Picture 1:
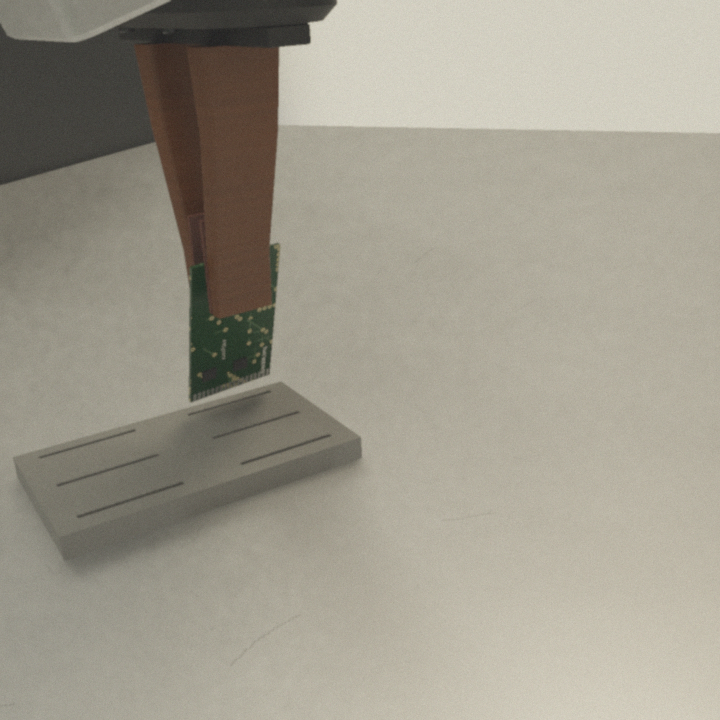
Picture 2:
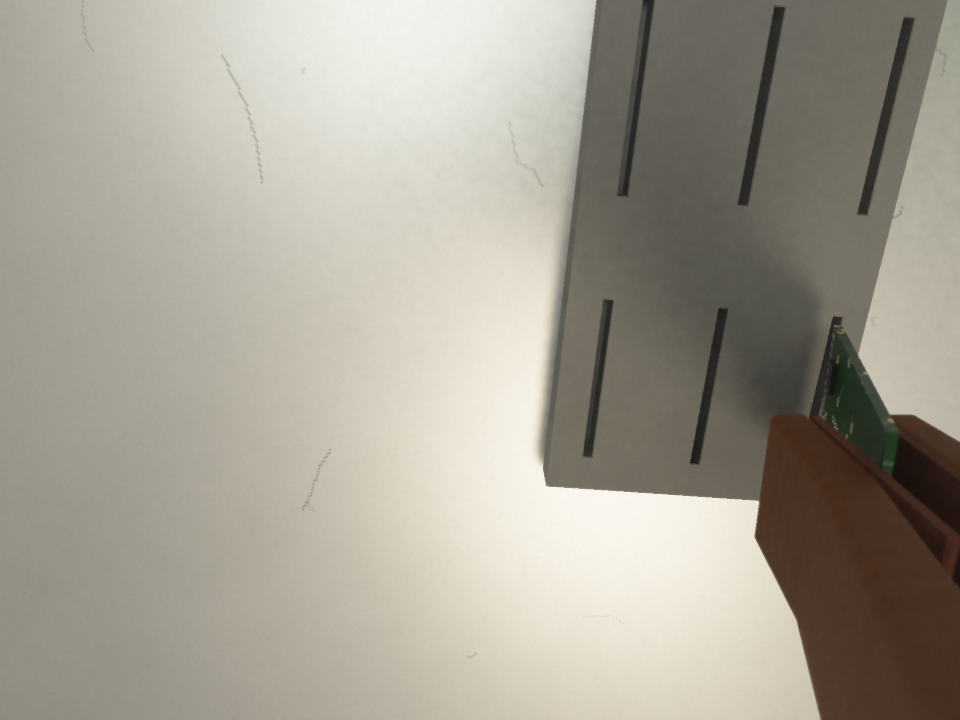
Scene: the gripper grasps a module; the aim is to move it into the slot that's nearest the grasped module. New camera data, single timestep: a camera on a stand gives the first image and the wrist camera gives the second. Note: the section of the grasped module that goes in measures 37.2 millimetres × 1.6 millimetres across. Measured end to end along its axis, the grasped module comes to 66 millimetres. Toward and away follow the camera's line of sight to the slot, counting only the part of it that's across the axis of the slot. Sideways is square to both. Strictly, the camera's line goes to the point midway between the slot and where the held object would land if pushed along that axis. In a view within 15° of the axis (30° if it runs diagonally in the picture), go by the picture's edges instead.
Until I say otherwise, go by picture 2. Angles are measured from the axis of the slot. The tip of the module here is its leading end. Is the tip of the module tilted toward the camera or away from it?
away

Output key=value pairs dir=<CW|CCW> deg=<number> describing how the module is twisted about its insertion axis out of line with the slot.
dir=CCW deg=4.3

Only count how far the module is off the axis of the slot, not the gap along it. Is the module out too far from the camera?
No
